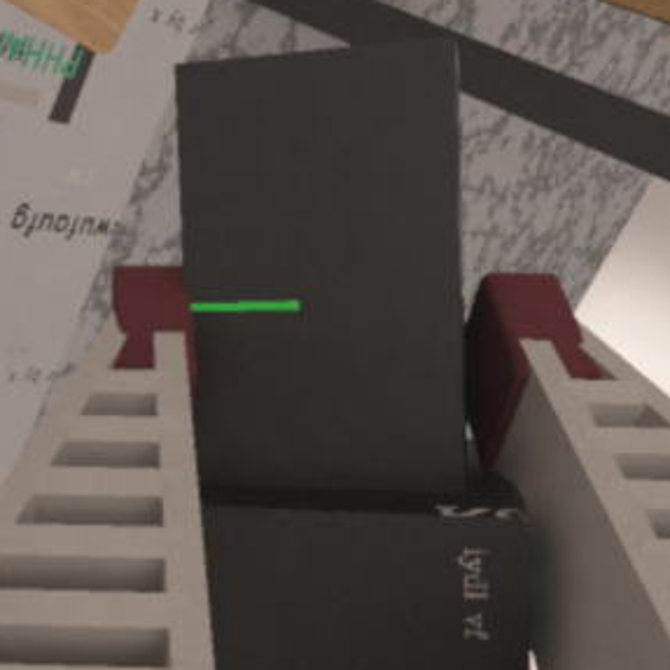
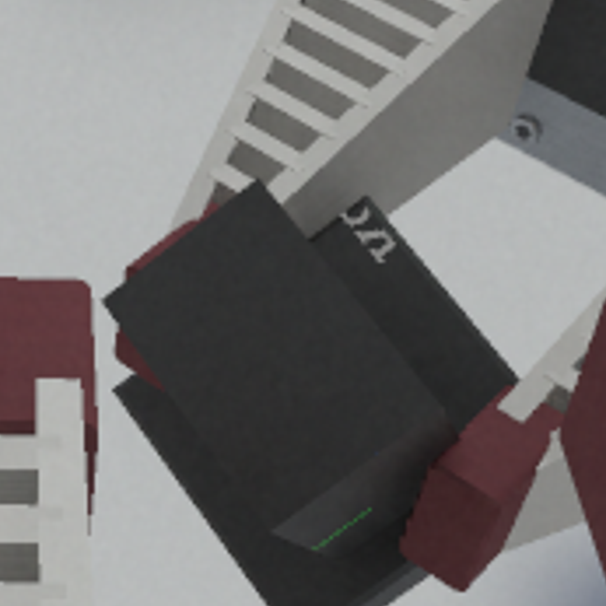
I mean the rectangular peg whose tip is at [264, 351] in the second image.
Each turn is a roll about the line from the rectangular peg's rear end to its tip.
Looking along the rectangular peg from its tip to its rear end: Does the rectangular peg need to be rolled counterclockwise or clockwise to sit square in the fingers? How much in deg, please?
Counterclockwise, 19°

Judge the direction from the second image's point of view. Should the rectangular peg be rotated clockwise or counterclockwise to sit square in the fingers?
Counterclockwise
